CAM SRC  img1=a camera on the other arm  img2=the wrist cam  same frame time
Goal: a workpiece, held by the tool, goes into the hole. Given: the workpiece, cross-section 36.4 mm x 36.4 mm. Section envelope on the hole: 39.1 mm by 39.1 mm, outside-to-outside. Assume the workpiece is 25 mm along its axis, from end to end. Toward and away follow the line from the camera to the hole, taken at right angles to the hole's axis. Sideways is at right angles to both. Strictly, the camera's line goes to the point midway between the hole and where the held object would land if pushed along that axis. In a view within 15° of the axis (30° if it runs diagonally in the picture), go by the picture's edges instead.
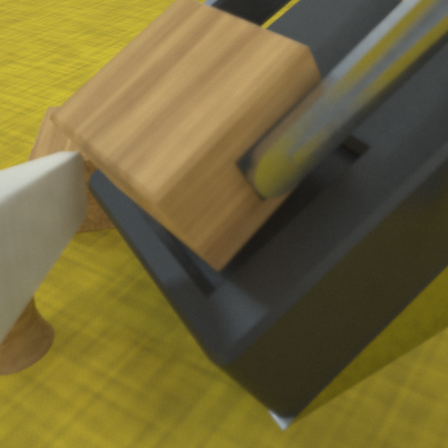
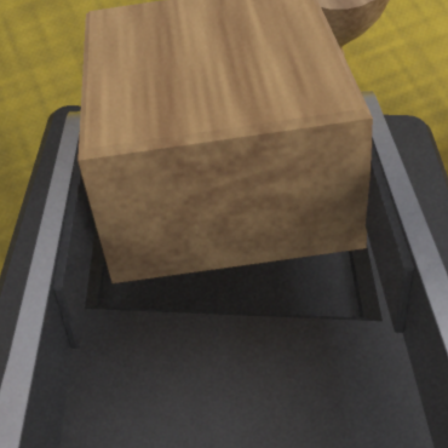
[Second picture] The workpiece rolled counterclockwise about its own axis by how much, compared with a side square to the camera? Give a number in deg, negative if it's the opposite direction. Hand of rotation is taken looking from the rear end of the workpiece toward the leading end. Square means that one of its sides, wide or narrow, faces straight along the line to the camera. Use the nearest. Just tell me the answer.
+2

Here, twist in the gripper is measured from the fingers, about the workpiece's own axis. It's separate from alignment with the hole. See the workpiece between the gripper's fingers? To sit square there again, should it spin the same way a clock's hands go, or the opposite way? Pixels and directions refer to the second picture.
It should spin the same way as a clock's hands, by 4°.

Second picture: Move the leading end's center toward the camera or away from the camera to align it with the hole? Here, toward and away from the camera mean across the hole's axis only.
toward

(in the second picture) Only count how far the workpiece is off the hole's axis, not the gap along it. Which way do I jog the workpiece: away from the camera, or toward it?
toward

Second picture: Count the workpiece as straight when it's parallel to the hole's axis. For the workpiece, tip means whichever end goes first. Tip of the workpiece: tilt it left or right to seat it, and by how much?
Left by 7°

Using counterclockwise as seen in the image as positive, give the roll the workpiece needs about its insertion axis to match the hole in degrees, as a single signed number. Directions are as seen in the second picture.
-7

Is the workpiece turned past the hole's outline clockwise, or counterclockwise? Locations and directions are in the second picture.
counterclockwise

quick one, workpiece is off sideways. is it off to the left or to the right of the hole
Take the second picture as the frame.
to the left

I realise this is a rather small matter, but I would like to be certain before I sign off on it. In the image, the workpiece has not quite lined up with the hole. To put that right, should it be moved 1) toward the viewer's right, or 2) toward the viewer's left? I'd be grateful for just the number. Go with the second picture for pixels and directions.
1
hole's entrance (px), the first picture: (236, 172)
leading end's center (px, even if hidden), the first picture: (226, 163)
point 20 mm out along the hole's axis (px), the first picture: (189, 108)
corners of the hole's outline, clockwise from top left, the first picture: (133, 191), (256, 85), (358, 149), (209, 285)
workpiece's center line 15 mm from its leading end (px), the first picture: (194, 118)
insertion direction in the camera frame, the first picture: [0.40, 0.62, 0.68]
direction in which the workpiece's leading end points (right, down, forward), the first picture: [0.32, 0.56, 0.76]
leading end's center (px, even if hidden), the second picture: (223, 183)
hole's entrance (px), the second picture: (228, 206)
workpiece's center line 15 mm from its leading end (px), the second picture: (214, 111)
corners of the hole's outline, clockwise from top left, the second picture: (124, 128), (333, 135), (366, 309), (95, 297)
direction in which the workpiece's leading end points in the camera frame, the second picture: [0.13, 0.78, 0.61]
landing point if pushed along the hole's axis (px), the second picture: (222, 203)
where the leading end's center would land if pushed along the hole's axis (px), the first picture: (236, 176)

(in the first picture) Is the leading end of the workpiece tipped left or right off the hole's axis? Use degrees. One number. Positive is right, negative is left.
-1

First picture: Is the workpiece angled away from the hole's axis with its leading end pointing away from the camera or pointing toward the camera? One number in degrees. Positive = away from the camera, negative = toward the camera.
+7
